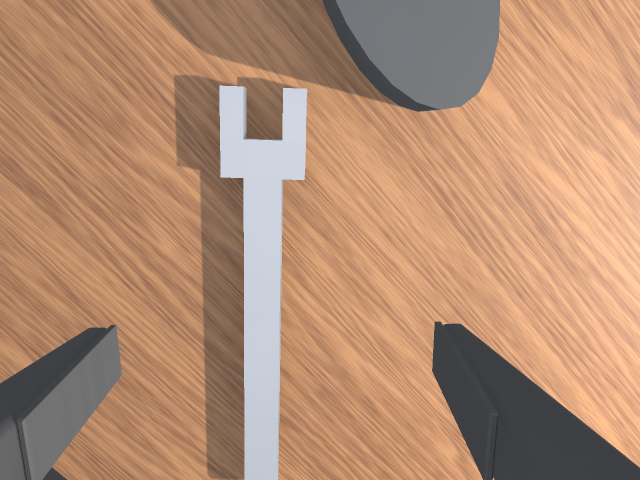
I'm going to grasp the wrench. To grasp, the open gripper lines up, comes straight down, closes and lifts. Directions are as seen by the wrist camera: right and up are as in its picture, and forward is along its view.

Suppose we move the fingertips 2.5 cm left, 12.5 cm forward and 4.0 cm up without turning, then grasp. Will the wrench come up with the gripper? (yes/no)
yes
